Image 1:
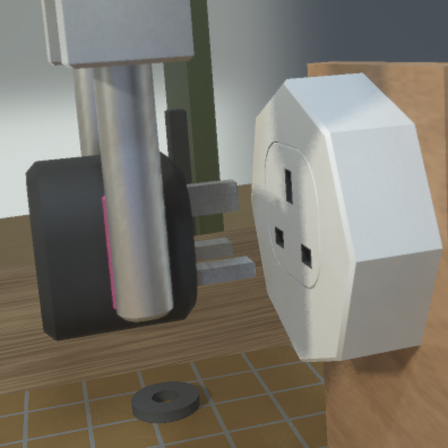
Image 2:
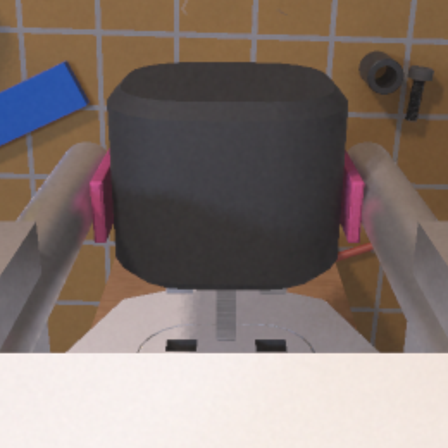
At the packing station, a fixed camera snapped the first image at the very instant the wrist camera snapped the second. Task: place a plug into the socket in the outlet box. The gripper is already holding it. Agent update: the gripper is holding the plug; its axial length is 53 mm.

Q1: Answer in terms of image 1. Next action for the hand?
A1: It's lined up and straight, so push it straight in.
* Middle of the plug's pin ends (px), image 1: (238, 221)
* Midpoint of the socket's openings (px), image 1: (290, 213)
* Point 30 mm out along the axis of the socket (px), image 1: (183, 227)
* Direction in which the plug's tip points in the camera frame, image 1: [0.95, -0.11, 0.29]
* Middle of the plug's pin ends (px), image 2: (226, 312)
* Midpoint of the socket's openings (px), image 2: (226, 369)
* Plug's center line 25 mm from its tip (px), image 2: (226, 210)
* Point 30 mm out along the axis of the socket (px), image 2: (226, 253)
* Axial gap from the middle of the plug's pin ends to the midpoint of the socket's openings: 14.9 mm
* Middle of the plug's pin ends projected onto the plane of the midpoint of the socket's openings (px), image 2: (226, 368)
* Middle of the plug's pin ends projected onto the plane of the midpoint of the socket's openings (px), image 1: (290, 214)
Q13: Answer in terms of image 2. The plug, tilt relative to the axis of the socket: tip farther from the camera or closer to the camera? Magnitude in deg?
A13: 0°
